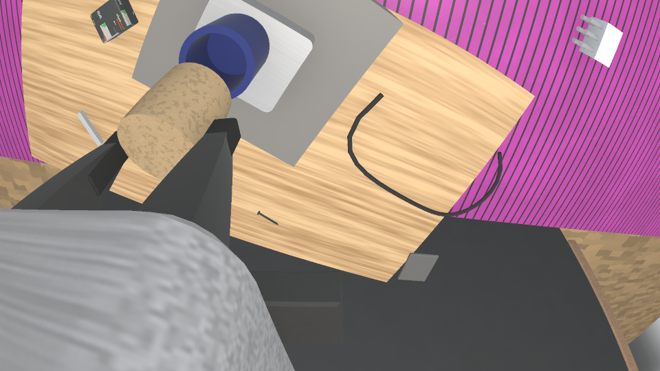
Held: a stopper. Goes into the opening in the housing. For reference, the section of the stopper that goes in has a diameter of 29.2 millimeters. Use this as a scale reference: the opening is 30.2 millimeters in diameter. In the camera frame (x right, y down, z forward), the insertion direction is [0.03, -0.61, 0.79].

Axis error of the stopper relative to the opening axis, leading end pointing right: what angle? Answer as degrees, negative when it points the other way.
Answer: +8
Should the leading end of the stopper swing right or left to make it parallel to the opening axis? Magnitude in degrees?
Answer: 8° left
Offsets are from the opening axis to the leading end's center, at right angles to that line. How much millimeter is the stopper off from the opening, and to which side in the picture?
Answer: 7 mm to the right
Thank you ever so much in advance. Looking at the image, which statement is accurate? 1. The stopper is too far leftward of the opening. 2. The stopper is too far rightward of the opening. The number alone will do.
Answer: 2
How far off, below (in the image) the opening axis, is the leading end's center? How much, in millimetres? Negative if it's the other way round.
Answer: 0
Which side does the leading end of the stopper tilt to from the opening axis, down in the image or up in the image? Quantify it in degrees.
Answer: 15° up
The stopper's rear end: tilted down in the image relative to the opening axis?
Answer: Yes
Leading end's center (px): (197, 93)
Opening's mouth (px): (215, 64)
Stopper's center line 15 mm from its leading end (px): (178, 121)
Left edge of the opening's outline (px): (186, 67)
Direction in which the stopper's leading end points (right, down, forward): [0.17, -0.78, 0.60]
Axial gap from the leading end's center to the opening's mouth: 37 mm
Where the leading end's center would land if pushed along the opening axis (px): (228, 62)
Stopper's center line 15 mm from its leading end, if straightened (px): (180, 111)
